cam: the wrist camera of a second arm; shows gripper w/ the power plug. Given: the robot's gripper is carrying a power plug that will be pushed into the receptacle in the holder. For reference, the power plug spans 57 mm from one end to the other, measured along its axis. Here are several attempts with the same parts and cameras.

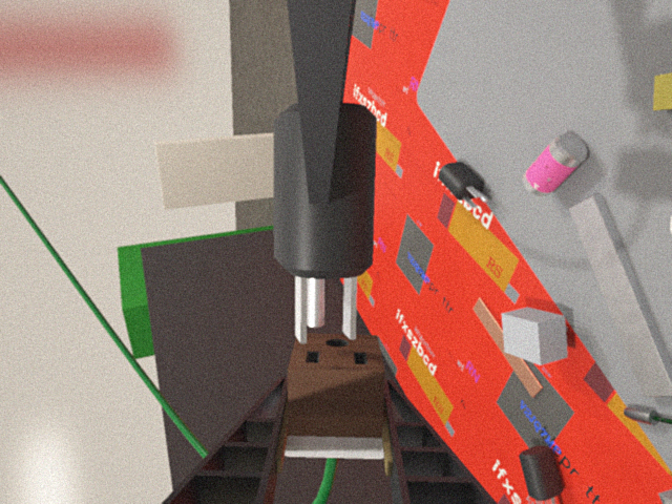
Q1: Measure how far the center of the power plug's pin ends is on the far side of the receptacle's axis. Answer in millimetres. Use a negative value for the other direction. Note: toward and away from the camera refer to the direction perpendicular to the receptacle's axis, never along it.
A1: -4.8
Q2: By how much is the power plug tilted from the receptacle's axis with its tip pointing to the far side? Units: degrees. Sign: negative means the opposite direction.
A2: -1
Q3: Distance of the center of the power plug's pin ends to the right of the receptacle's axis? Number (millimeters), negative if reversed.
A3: -4.5
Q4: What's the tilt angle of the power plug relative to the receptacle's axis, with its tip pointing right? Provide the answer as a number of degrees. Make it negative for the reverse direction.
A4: 0
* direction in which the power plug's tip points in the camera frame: [-0.02, 0.99, 0.15]

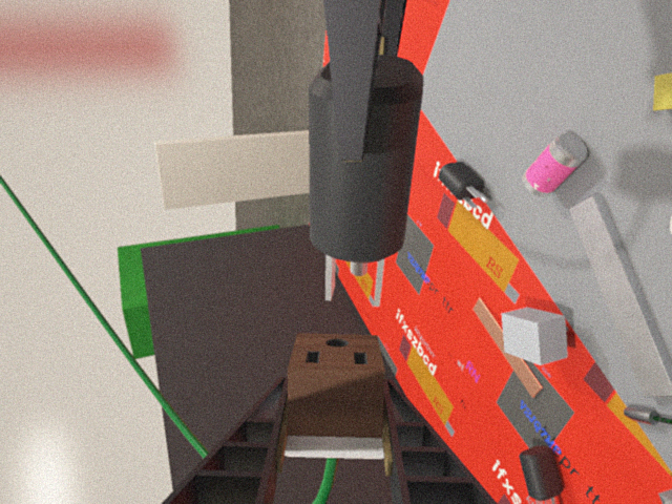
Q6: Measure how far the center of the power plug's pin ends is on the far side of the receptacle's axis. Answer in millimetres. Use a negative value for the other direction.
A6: 1.7
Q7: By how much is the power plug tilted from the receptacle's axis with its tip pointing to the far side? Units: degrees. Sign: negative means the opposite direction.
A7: 25
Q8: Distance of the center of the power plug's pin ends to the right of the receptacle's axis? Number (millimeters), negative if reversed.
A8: 4.8
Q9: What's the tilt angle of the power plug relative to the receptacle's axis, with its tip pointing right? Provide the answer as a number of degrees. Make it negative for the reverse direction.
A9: -1
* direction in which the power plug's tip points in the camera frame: [-0.02, 0.82, 0.57]

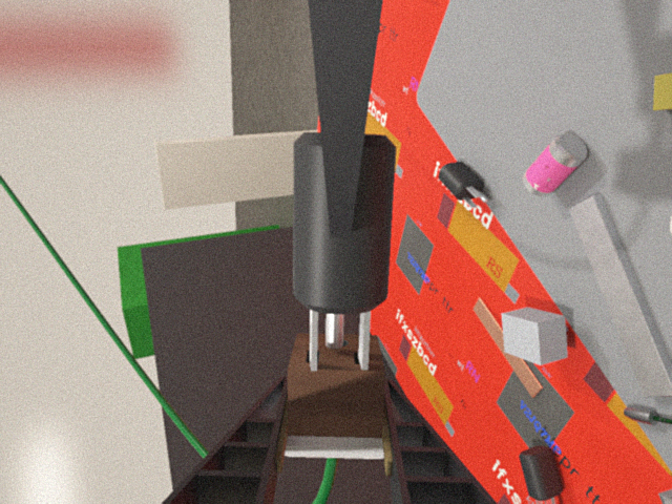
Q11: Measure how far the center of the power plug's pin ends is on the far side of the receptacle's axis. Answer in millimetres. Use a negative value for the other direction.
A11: -6.4
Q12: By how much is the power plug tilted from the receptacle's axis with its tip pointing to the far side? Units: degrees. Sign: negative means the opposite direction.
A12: 5
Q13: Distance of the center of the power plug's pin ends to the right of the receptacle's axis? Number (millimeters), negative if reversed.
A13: -0.1
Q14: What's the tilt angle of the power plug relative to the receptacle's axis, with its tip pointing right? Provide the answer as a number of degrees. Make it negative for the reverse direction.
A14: 0
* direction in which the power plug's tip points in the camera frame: [-0.03, 0.97, 0.25]

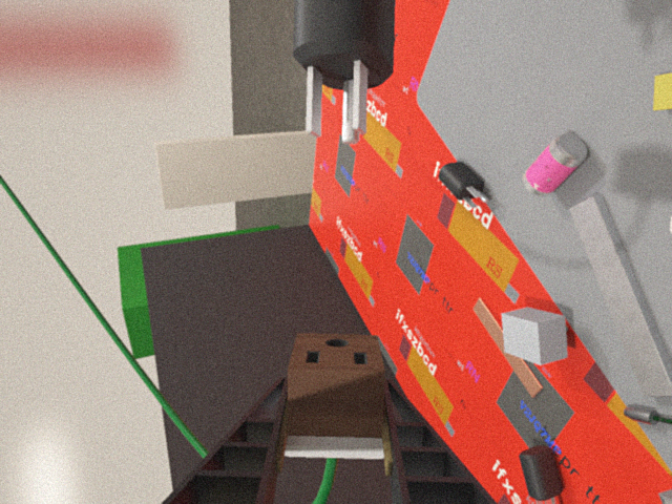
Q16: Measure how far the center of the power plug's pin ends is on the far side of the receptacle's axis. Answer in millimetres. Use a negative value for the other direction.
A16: 5.1
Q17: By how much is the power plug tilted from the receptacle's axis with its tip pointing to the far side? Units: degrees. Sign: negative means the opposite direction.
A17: -10
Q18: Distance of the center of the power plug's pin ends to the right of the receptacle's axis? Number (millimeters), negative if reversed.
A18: 0.3
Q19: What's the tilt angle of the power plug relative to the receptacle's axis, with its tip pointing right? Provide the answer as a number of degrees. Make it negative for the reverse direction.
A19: 0
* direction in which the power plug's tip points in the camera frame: [-0.03, 1.00, 0.00]
